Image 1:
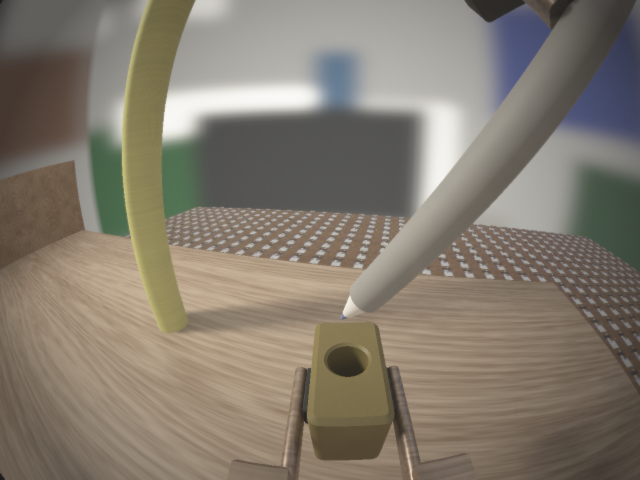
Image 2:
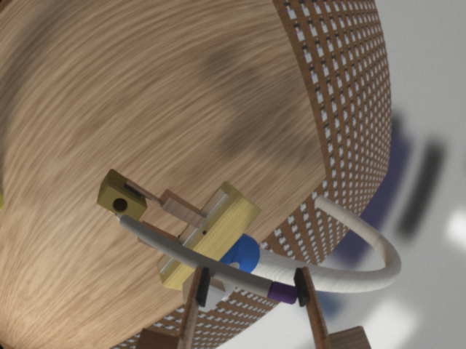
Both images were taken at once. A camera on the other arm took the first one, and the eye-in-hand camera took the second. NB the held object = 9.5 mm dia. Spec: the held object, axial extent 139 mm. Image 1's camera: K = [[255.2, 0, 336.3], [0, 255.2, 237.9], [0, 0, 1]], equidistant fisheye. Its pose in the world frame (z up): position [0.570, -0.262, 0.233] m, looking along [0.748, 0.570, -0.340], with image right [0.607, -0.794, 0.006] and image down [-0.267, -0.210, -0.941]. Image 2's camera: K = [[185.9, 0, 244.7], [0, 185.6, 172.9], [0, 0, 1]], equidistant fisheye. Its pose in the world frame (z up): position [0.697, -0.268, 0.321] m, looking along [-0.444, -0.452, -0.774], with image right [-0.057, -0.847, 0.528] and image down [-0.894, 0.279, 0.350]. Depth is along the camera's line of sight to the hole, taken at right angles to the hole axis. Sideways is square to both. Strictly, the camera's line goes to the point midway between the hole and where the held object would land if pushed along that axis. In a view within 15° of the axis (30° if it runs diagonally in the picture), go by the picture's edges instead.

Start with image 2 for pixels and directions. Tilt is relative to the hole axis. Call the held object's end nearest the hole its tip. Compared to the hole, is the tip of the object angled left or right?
Left.

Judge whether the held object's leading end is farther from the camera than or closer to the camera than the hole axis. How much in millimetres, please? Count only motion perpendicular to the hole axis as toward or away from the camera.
Closer, 0.2 mm

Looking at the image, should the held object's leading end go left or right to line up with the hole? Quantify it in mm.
Right, 4.6 mm
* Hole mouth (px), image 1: (347, 358)
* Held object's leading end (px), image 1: (342, 318)
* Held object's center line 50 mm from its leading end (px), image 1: (461, 197)
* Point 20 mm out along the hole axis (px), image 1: (349, 312)
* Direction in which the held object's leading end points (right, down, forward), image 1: [-0.42, 0.63, 0.66]
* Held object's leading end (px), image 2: (115, 214)
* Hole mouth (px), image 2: (120, 205)
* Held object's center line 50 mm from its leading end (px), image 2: (155, 239)
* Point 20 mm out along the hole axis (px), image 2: (120, 218)
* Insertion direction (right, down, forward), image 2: [-0.55, -0.38, 0.74]
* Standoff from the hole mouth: 14.3 mm
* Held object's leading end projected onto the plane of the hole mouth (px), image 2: (115, 204)
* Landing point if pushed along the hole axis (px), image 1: (341, 349)
